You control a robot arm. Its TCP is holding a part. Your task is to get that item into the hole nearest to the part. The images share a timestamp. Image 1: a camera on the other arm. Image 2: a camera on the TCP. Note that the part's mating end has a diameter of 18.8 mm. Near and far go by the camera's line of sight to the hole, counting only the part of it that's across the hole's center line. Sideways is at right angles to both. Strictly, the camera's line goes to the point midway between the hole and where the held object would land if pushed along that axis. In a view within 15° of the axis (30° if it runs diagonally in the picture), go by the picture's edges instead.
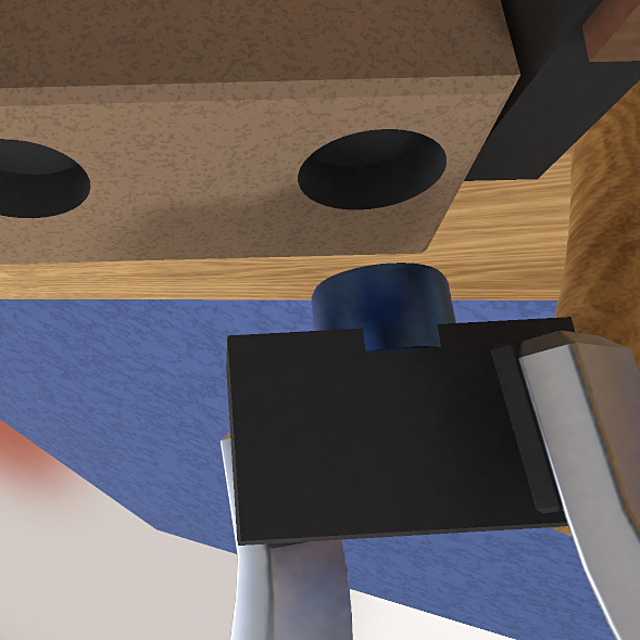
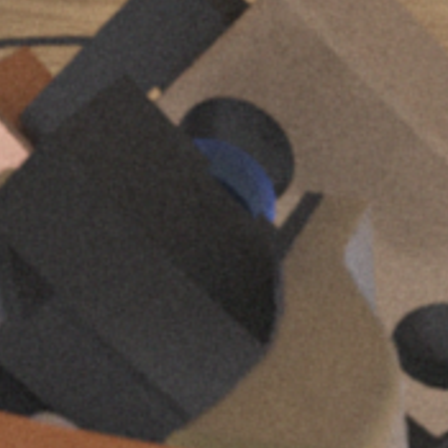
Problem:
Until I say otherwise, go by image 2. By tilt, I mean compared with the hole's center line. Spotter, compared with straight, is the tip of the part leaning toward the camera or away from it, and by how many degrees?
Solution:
Away from the camera, 4°

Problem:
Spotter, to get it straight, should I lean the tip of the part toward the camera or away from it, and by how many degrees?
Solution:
Toward the camera, 4°

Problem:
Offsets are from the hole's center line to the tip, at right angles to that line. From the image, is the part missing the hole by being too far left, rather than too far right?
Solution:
No

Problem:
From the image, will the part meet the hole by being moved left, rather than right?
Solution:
Yes

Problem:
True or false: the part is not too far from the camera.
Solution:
True
